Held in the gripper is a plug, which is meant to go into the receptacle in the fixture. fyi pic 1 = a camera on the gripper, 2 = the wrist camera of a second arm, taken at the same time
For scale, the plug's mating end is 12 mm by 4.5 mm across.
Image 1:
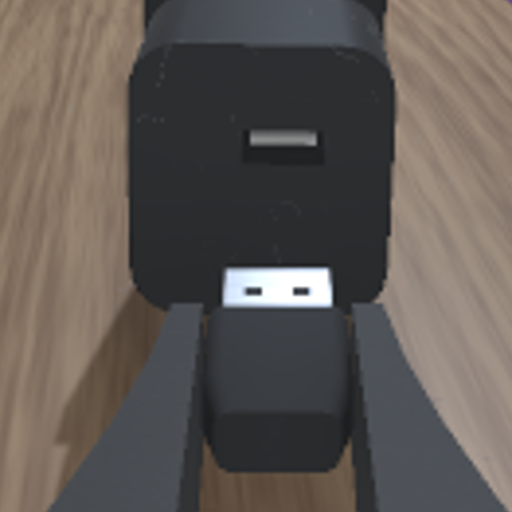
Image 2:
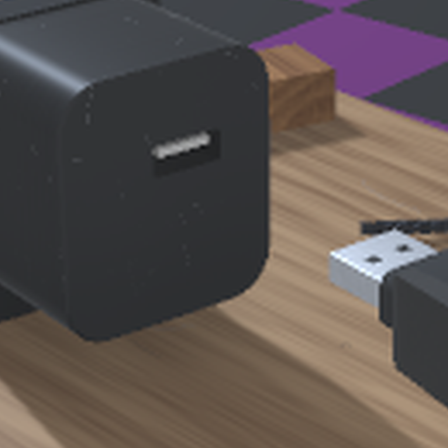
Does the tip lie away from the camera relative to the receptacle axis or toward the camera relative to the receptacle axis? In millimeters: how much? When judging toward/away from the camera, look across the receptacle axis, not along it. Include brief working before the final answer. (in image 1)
Image 1: tip at [277, 286], receptacle at [283, 147]
Image 2: tip at [361, 254], receptacle at [187, 153]
Let g be the gap along the axis, d the offset away from image 1's camera, and s the offset to the right in image 1
s ≈ -0.8 mm
In image 1 it looks 15.8 mm out along the axis: 0.35 g + 0.94 d + 0.01 s = 15.8
In image 2 it looks 28.2 mm out along the axis: 0.65 g + 0.47 d + 0.6 s = 28.2
Solving: g = 43.7 mm, d = 0.5 mm
Answer: away, 0.5 mm
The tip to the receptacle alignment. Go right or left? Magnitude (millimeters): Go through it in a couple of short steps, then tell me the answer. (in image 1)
Tip at [277, 286], receptacle at [283, 147]
Gap along the axis ≈ 43.5 mm
Pushed straight in, it lands at [277, 152]
Its miss has a component of 5.8 px left
Scale that way ≈ 6.85 px/mm
Offset = 5.8 / 6.85 = 0.8 mm
Answer: right, 0.8 mm
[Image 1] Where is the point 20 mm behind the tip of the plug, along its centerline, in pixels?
[277, 375]
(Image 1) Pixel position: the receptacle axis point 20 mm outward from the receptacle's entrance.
[283, 200]
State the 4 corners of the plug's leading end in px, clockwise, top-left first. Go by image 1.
[224, 268], [330, 268], [329, 303], [225, 303]
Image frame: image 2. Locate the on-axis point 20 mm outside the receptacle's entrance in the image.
[265, 194]
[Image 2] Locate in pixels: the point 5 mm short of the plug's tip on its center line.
[385, 267]
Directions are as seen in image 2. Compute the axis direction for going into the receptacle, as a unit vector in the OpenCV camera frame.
[-0.56, -0.37, 0.74]
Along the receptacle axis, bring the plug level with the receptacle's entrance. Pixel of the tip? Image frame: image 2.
[182, 159]
